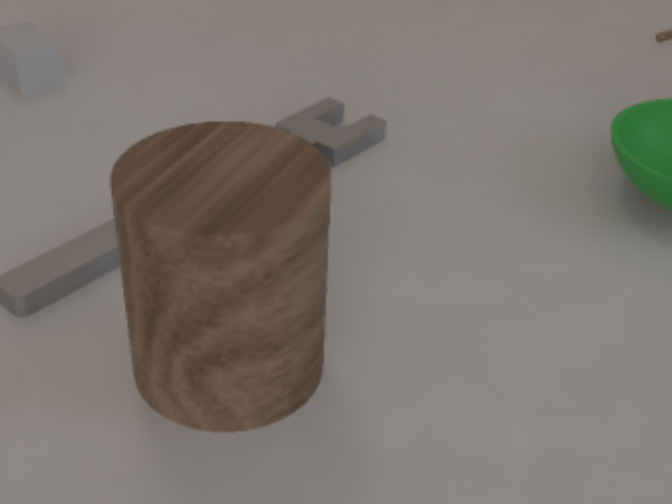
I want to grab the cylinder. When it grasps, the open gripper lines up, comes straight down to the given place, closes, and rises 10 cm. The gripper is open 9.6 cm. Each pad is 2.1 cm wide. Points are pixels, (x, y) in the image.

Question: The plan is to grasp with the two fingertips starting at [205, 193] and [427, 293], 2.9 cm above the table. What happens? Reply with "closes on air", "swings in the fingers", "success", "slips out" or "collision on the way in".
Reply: slips out
